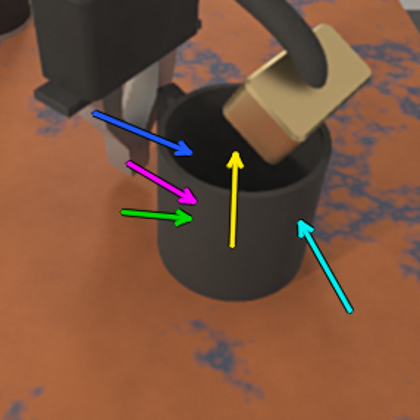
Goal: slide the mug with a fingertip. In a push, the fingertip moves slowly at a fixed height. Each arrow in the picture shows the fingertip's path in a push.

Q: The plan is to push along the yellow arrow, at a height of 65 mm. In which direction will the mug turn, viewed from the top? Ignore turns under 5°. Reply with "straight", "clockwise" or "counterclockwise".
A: straight
